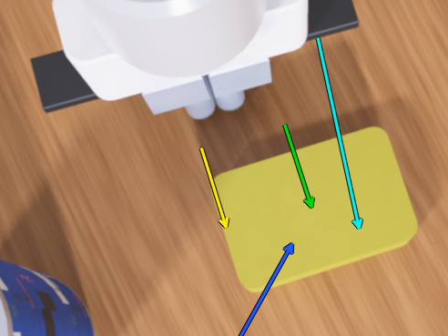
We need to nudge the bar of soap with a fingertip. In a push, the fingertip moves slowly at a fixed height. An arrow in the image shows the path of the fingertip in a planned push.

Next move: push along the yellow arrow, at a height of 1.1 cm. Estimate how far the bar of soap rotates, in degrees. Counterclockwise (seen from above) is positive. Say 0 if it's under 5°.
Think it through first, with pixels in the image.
The push goes from (201, 148) to (225, 226).
In the image, it goes mostly down.
The center of mass is at (313, 210).
The push's line passes left of the center of mass.
Pushing down, left of the center of mass, turns it counterclockwise.
Answer: 27
